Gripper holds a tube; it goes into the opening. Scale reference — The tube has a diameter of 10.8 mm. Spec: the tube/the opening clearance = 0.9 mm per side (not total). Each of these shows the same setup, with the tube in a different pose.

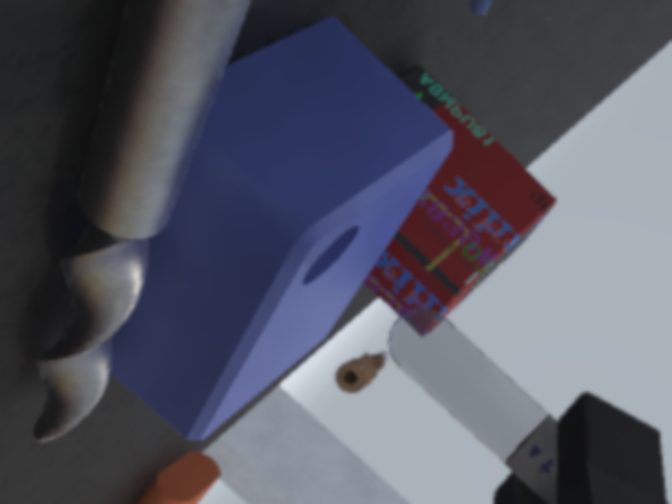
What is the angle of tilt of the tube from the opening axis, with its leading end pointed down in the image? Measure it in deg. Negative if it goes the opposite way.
0
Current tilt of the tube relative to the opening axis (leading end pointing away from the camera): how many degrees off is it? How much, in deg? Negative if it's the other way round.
0
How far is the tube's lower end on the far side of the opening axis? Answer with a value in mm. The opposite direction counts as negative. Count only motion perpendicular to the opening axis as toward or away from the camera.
-0.1
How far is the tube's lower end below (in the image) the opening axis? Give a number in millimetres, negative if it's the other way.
+0.3
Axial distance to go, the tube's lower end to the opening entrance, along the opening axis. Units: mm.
14.2 mm

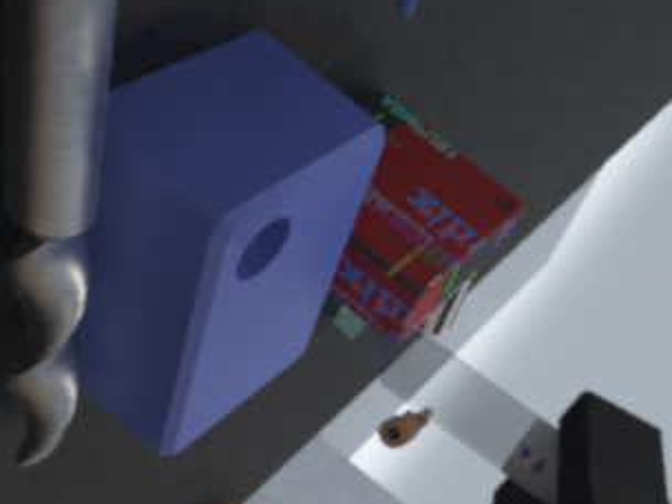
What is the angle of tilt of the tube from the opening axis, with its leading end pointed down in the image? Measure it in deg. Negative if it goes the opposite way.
+3
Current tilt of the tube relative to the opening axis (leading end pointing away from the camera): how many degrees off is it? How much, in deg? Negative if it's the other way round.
+2
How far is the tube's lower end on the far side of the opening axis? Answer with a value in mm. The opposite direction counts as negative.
+2.7
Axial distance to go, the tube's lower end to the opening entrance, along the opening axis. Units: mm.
23.8 mm

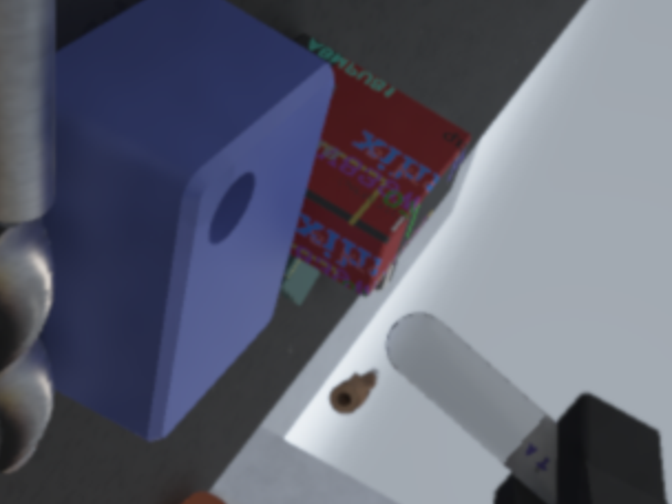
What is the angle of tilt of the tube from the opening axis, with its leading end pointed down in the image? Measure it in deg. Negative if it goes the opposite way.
-11
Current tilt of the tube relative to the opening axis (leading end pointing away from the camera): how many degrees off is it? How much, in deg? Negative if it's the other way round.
+3
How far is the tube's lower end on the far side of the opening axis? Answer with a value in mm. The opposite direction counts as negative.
+4.2
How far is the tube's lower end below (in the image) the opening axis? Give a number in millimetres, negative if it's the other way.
+2.8
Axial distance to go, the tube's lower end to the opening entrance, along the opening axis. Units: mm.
29.4 mm

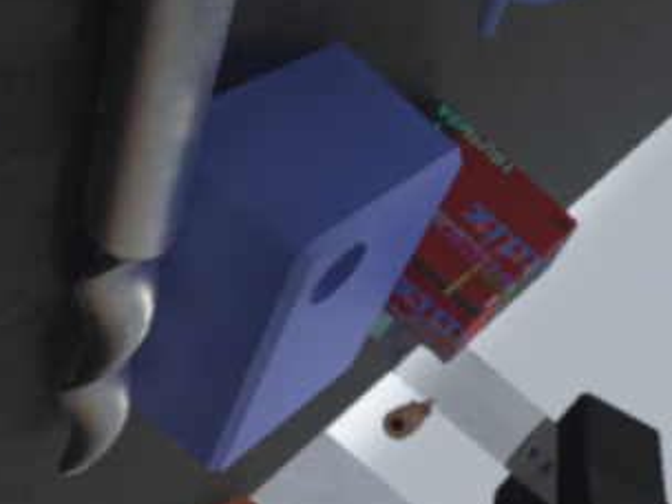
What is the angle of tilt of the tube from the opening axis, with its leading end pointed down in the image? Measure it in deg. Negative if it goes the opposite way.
+1
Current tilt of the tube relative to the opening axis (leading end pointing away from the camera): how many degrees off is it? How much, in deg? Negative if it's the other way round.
-4
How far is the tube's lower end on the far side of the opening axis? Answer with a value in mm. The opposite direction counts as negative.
+2.0
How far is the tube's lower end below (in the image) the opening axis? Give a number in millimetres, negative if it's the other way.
+0.8
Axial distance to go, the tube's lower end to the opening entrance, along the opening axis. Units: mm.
11.2 mm

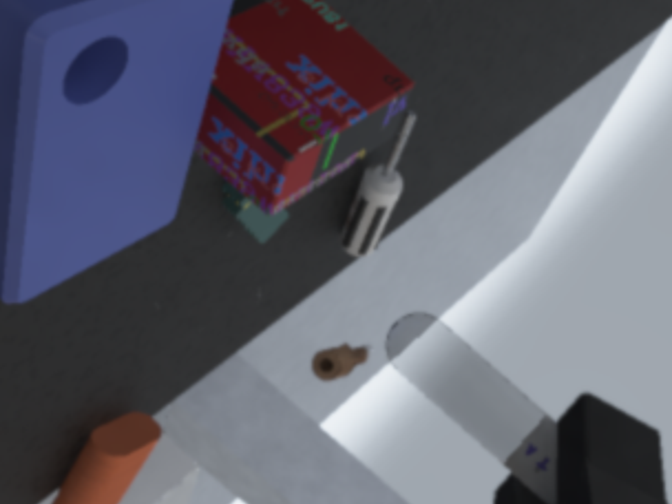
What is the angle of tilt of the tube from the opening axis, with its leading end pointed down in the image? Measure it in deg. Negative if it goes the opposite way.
0
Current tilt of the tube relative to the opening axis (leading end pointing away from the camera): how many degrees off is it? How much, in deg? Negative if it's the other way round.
0
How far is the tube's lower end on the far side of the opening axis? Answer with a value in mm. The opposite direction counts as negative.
+4.6
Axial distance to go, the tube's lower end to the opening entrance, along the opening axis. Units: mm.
58.8 mm

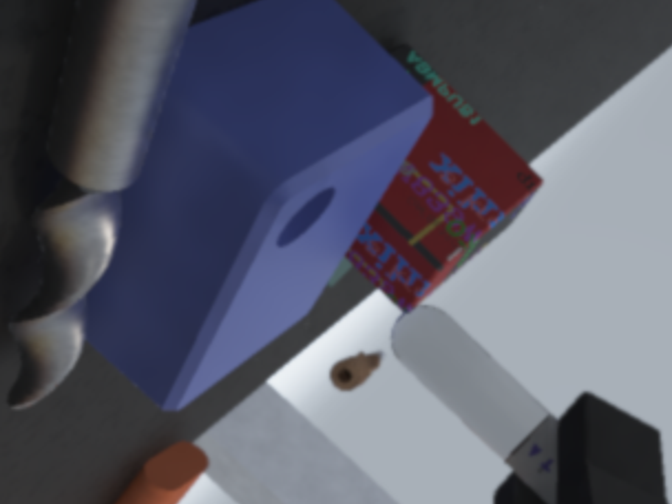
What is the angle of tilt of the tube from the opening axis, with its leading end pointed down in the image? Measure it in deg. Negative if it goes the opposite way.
0
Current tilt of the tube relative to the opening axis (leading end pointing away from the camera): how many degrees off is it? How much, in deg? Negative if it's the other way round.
0
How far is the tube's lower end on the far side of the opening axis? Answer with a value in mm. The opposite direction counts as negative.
+1.2
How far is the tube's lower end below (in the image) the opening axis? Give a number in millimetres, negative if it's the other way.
+0.9
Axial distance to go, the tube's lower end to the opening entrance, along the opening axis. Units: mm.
20.6 mm
